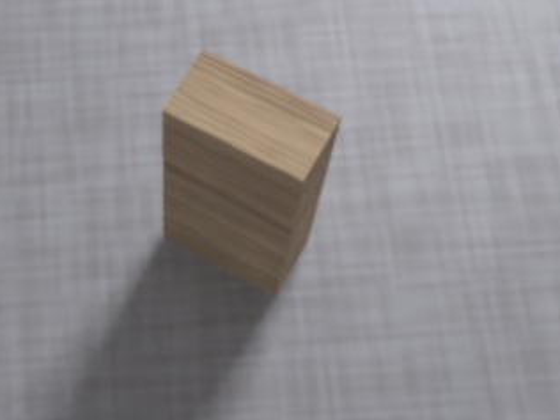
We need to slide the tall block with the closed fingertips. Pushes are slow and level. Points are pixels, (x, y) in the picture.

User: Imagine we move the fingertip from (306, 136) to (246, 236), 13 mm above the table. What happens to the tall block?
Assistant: It slides, and turns clockwise by about 45° (seen from above).
